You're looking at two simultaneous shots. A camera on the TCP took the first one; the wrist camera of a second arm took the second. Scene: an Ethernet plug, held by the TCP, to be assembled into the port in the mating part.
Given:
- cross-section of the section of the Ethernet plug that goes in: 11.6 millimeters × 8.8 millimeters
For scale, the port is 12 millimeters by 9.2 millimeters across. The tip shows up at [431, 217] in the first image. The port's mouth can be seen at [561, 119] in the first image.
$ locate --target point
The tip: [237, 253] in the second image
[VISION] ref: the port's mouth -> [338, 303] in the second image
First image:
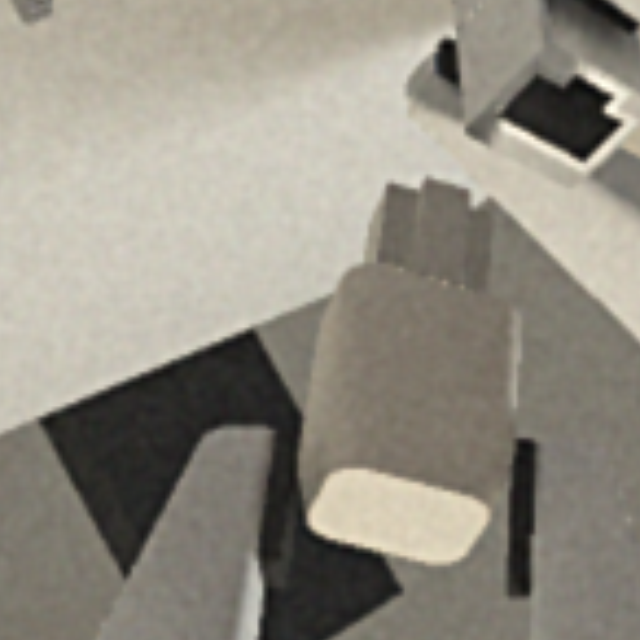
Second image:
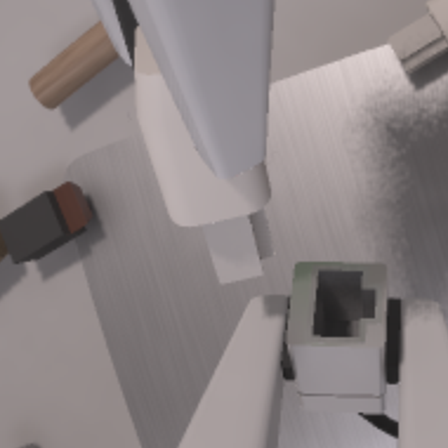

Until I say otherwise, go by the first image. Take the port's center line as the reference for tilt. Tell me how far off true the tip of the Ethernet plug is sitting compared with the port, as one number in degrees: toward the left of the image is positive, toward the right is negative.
-7°
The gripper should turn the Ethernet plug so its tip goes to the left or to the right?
So the tip goes to the left.
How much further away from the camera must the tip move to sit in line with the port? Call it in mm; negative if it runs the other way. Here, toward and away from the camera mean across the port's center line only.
-8
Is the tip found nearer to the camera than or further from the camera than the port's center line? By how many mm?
Further, 8 mm
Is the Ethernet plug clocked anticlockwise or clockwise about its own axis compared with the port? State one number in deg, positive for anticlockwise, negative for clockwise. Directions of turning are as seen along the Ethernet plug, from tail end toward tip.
16
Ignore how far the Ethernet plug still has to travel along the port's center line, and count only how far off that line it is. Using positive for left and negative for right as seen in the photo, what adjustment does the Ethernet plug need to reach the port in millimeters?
-15 mm
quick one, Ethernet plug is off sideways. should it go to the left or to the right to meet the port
to the right
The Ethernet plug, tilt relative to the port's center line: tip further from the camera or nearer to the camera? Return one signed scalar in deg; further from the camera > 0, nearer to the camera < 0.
2
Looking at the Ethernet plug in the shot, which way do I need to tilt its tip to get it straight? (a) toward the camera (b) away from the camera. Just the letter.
a
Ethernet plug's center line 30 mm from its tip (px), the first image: [405, 444]
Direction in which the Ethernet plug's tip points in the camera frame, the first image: [0.04, -0.74, 0.67]
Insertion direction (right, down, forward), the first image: [-0.09, -0.76, 0.65]
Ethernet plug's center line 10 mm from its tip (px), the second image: [224, 206]
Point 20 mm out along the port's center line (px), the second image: [330, 219]
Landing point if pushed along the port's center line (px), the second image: [241, 269]
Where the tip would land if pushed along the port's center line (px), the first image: [429, 188]
